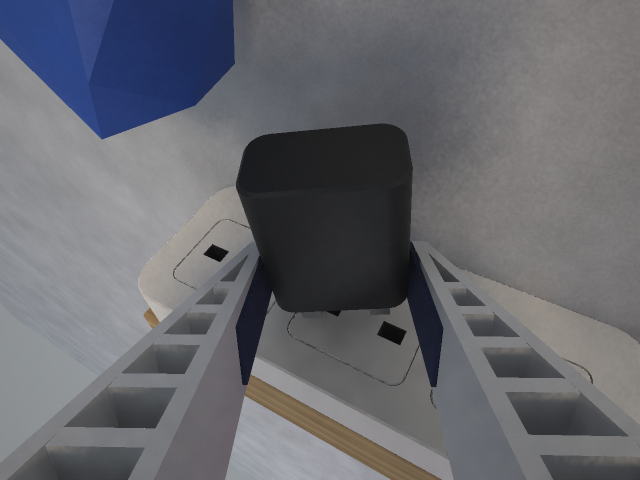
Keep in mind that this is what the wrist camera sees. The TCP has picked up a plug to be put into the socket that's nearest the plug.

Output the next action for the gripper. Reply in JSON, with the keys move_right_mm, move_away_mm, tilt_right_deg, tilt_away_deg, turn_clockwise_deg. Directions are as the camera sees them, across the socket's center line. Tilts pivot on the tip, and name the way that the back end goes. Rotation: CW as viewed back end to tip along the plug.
{"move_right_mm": 5.0, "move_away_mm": -1.4, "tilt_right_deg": 6, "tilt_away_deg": -2, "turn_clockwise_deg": 27}
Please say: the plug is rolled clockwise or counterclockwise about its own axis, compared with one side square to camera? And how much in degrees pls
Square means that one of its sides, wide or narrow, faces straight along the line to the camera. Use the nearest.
Clockwise, 6.7°
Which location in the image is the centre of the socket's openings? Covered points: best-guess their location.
(360, 318)
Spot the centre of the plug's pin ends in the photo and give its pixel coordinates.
(346, 311)
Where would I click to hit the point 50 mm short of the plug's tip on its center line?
(329, 200)
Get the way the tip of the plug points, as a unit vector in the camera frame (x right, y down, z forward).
[0.13, 0.67, 0.73]
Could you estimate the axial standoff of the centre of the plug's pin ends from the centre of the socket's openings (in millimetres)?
2 mm
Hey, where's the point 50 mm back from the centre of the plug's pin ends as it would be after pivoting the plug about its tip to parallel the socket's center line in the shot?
(348, 206)
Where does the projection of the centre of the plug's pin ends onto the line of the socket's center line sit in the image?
(361, 316)
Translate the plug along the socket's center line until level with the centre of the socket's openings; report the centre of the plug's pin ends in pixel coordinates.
(345, 314)
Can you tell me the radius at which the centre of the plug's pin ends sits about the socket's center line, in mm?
5 mm
